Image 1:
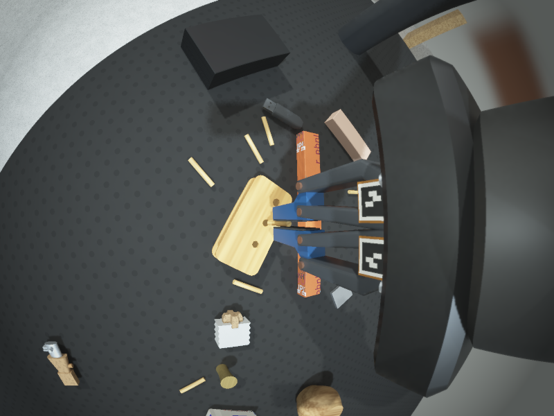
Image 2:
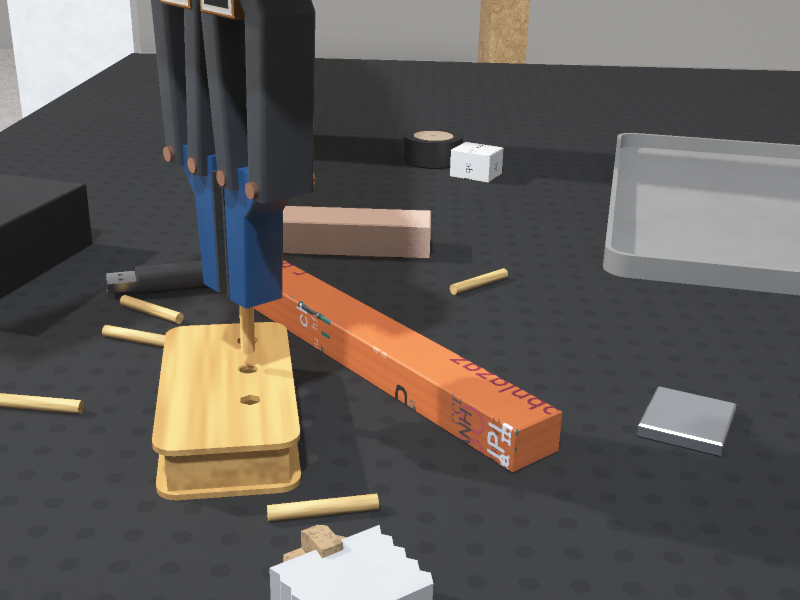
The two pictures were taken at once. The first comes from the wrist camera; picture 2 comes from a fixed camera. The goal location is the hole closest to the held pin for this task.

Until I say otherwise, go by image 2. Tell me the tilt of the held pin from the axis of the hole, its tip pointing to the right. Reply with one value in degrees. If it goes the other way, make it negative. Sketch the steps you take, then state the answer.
Tip at (248,350)
10 mm back along its center line: (247,321)
If it were straight, that would be at (246,322)
The difference has a component of 0.3 px to the right
At about 3.21 px/mm, that's 0.3 / 3.21 = 0.1 mm
Its back end leans asin(0.1 / 10) = 1° that way, so its tip points to the left
Answer: -1

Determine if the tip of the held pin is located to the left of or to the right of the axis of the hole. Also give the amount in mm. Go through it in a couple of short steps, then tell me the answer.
Tip at (248,350), hole at (248,368)
Gap along the axis ≈ 6.1 mm
Pushed straight in, it lands at (248,367)
Its miss has a component of 0.0 px to the left
Scale that way ≈ 3.15 px/mm
Offset = 0.0 / 3.15 = 0.0 mm
Answer: 0.0 mm

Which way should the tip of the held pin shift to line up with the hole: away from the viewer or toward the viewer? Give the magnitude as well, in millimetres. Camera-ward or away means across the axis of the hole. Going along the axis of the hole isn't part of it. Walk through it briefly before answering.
Image 2: tip at (248,350), hole at (248,368)
Image 1: tip at (269,222), hole at (266,223)
Let g be the gap along the axis, d the offset away from image 2's camera, and s the offset to the right in image 2
s ≈ 0.0 mm
In image 2 it looks 5.7 mm out along the axis: 0.89 g + 0.46 d = 5.7
In image 1 it looks -0.5 mm across the axis (down is positive): -0.9 d + 0.43 s = -0.5
Solving: g = 6.1 mm, d = 0.6 mm
Answer: Toward, 0.6 mm

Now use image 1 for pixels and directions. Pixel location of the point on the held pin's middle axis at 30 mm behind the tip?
(288,223)

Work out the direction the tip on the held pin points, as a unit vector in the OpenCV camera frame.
[-0.49, 0.04, 0.87]

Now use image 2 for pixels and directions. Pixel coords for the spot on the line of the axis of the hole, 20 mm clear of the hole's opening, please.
(246,311)

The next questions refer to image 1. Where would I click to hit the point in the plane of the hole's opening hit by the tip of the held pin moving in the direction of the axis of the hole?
(266,222)

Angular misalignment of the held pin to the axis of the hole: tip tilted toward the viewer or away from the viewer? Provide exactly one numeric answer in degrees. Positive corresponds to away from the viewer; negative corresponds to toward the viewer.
-1
